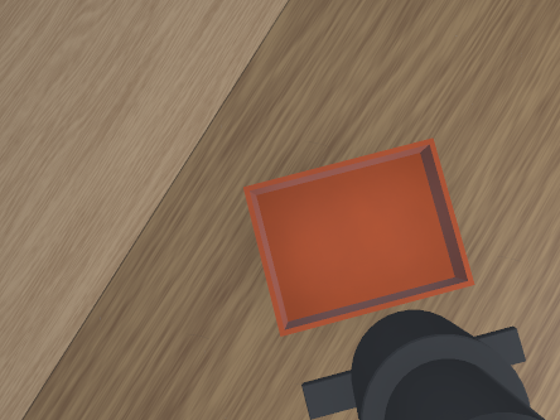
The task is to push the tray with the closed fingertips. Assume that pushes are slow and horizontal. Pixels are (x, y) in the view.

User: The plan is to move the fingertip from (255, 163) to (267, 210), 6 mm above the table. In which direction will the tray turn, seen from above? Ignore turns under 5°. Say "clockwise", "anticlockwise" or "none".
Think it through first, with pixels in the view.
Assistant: In the view, it goes mostly down.
The center of mass is at (355, 235).
The push's line passes left of the center of mass.
Pushing down, left of the center of mass, turns it counterclockwise.
Answer: anticlockwise
